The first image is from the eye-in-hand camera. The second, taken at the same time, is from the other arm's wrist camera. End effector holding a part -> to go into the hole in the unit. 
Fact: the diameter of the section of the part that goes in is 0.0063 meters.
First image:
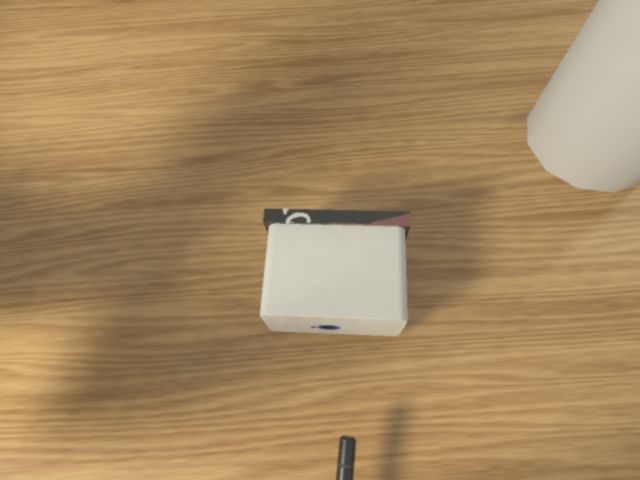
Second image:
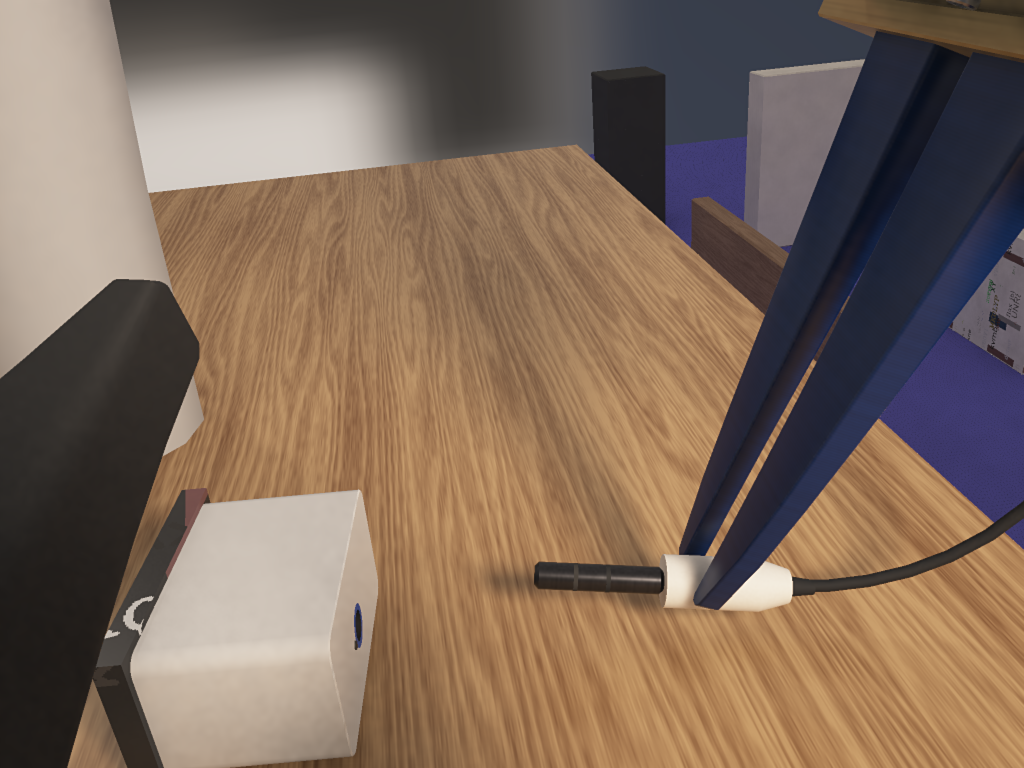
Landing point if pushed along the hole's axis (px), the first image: (350, 326)
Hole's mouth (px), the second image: (358, 625)
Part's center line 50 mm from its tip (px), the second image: (748, 584)
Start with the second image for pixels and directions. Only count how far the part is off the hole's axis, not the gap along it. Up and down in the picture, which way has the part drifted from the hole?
Up
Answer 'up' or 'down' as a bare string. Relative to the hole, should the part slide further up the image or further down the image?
down
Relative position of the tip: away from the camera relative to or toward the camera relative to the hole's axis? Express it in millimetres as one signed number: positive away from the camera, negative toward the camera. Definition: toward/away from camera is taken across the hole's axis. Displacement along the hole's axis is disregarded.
5.3
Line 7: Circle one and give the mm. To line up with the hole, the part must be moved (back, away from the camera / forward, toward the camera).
Forward, toward the camera, 5.3 mm
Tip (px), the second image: (534, 575)
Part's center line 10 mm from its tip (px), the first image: (345, 465)
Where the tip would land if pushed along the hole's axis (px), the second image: (361, 590)
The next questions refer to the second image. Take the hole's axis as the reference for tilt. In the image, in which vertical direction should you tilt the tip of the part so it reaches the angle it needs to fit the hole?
Down
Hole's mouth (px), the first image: (328, 327)
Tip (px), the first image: (348, 436)
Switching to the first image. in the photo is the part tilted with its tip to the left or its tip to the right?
right
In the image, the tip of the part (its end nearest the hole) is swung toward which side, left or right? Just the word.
right
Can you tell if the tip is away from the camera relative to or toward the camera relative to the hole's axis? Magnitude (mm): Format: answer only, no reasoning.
Toward, 2.5 mm
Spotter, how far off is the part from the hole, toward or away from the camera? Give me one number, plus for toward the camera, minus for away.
+2.5 mm
